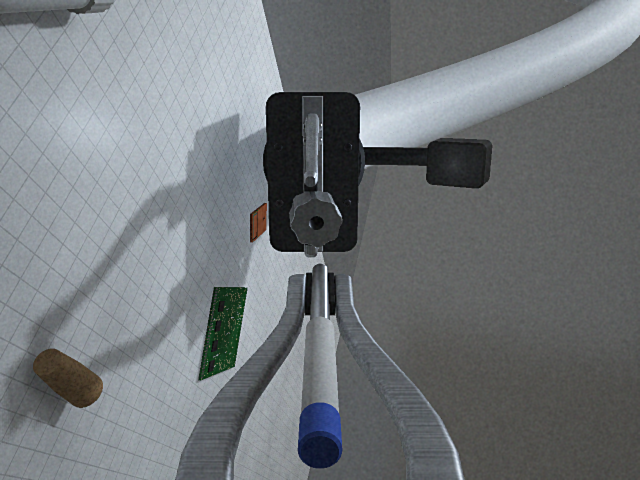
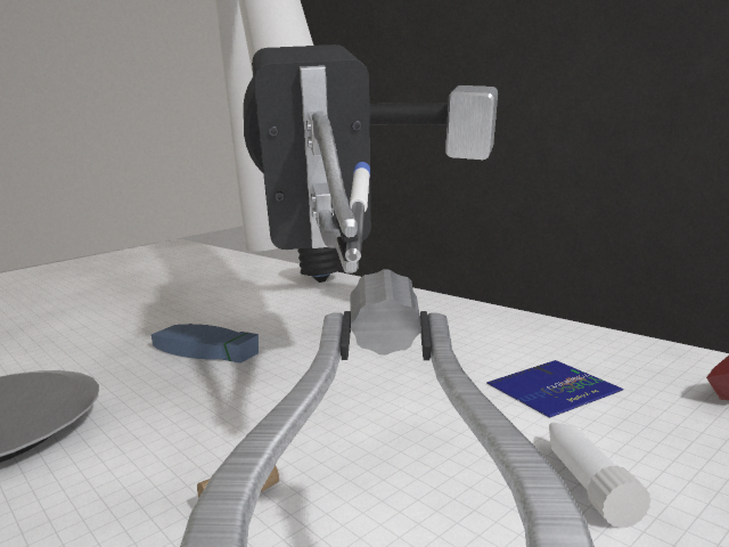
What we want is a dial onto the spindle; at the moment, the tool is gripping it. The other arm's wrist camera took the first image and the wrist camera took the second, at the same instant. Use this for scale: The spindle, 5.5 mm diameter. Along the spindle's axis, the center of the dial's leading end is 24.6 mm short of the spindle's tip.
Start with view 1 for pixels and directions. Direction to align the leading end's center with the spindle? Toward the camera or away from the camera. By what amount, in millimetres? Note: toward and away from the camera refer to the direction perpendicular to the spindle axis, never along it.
Away, 10.7 mm
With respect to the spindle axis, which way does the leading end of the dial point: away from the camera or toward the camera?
Away
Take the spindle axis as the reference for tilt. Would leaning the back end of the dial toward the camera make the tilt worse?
Yes
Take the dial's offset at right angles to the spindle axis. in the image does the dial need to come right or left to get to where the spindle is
right
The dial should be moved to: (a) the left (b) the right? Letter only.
b
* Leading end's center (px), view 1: x=316, y=223
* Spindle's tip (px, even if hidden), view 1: x=319, y=269
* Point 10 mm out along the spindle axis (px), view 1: x=319, y=260
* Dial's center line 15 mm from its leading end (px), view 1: x=313, y=212
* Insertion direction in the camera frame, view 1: [0.00, 0.28, -0.96]
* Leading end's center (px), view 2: x=383, y=296
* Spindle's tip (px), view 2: x=352, y=257
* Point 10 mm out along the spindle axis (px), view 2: x=351, y=270
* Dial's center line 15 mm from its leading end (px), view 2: x=386, y=327
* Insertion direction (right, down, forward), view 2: [0.03, -0.48, 0.88]
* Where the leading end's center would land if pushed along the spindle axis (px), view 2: x=383, y=260
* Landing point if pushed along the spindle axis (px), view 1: x=316, y=240
